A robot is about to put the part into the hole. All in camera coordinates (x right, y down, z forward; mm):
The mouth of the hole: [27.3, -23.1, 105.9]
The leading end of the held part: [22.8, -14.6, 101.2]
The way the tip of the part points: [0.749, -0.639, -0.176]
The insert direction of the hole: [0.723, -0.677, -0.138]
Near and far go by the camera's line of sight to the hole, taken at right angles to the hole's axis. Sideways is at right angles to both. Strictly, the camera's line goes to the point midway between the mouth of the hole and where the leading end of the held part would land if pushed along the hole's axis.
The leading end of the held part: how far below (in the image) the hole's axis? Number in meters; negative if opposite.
+0.0033
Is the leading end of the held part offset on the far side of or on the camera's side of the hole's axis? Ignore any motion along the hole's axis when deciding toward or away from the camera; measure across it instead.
camera's side
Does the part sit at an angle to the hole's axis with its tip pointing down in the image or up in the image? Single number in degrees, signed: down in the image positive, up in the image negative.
+3
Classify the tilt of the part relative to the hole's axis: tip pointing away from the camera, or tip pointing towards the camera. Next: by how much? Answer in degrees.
towards, 2°
